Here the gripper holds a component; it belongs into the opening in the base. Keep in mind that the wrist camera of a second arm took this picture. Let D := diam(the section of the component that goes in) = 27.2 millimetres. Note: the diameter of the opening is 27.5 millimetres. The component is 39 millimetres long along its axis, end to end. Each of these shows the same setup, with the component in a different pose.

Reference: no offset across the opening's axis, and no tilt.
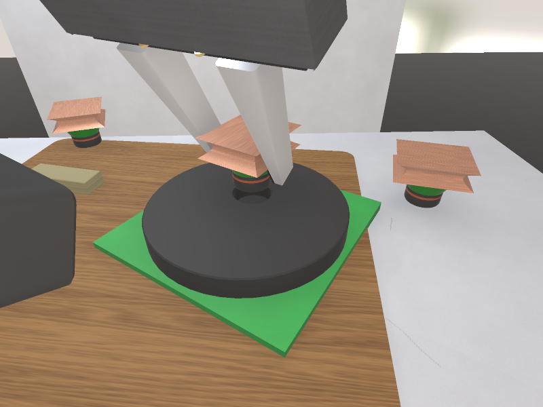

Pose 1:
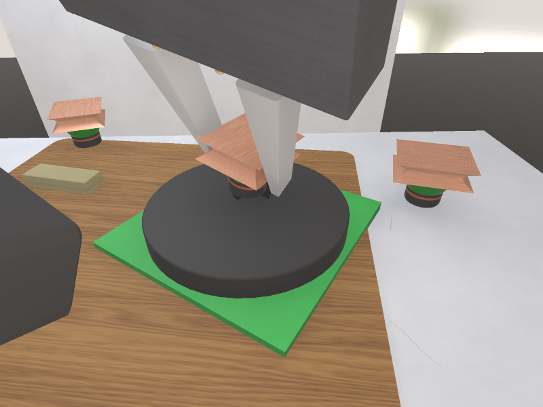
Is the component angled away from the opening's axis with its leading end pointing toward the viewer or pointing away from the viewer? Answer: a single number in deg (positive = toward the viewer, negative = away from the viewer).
-5
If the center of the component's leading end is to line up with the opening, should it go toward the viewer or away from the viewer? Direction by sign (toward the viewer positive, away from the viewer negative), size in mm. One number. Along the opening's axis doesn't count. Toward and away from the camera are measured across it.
-6.1
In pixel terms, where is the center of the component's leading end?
[246, 186]
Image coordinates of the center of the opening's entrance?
[252, 192]
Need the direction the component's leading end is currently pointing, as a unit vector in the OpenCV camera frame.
[-0.14, 0.75, 0.65]
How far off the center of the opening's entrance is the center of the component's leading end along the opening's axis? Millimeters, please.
8.9 mm

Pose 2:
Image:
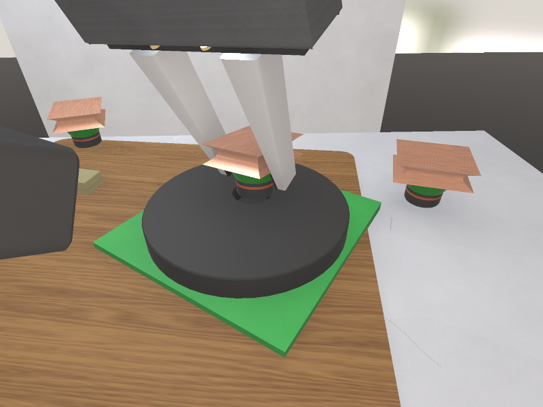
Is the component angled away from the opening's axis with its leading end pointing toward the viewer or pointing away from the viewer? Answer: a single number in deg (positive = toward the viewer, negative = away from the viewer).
8
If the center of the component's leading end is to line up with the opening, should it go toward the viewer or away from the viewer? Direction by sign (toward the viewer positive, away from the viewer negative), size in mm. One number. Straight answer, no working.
-1.7
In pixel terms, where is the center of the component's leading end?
[255, 191]
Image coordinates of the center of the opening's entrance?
[252, 192]
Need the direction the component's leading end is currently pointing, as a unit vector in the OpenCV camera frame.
[0.01, 0.88, 0.47]
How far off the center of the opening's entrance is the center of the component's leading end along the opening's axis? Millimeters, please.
1.9 mm

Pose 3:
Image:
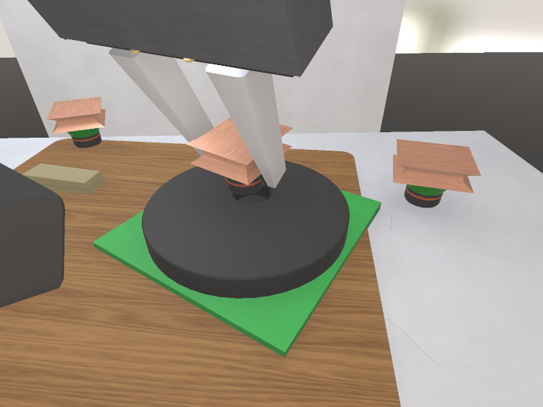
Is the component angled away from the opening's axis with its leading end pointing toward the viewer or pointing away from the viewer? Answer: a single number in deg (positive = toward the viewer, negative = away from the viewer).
-4
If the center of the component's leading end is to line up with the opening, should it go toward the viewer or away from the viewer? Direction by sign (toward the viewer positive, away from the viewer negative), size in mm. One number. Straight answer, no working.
2.4
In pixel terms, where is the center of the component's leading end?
[245, 184]
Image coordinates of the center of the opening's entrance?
[252, 192]
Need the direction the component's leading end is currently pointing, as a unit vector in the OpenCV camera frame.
[0.01, 0.77, 0.64]
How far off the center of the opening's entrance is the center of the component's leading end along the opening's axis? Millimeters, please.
5.8 mm

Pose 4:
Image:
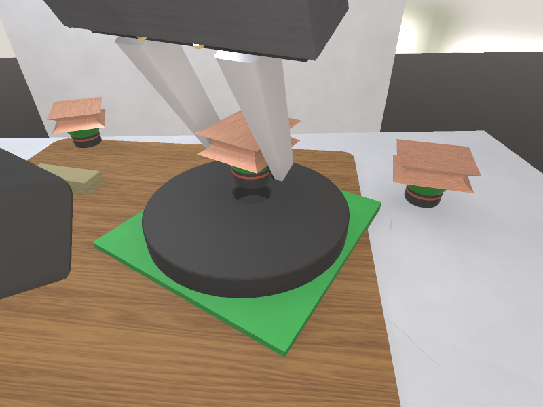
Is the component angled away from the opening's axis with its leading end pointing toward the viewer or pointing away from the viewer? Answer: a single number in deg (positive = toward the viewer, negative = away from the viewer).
0
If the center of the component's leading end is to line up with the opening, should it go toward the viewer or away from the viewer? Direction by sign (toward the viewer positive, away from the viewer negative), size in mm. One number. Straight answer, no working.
-0.1
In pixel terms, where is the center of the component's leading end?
[251, 178]
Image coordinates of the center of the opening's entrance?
[252, 192]
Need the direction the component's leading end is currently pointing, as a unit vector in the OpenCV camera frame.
[0.00, 0.81, 0.59]
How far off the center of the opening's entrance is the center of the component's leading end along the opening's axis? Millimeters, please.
11.4 mm

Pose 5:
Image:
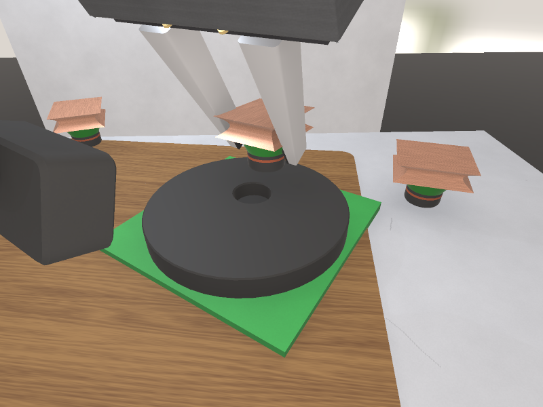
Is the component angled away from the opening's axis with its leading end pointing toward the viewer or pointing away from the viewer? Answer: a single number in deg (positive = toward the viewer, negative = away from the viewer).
4
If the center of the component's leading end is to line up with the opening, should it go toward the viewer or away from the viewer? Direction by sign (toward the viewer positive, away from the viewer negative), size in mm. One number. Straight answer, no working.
11.6
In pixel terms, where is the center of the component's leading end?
[266, 164]
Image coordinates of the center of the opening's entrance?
[252, 192]
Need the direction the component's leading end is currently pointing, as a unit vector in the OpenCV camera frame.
[0.00, 0.85, 0.53]
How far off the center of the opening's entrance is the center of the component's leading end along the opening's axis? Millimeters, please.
16.1 mm

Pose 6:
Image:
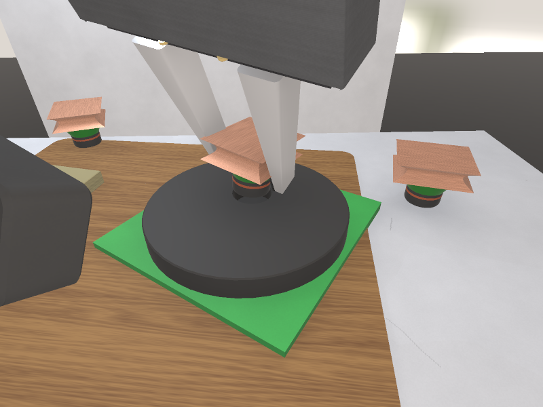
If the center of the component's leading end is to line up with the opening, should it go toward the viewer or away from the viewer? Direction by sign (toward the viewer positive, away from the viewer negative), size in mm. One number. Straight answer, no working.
-2.5
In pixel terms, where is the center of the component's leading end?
[251, 187]
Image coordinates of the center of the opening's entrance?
[252, 192]
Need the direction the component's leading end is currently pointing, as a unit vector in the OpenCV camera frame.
[-0.10, 0.81, 0.58]
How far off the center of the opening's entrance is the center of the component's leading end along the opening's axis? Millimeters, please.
5.6 mm

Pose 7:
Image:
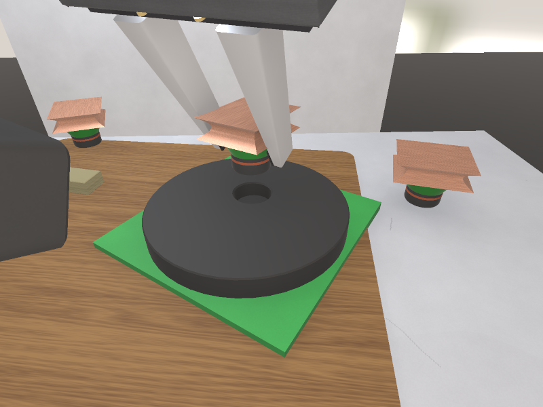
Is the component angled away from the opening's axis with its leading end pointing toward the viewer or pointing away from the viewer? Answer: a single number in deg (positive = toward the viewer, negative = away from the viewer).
3
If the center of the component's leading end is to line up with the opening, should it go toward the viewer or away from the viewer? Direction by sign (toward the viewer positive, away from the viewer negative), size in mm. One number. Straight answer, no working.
2.4
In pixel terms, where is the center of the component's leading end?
[251, 166]
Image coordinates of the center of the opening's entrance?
[252, 192]
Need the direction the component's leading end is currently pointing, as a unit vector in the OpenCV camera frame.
[0.01, 0.84, 0.54]
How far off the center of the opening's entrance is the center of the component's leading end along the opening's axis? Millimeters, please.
19.7 mm
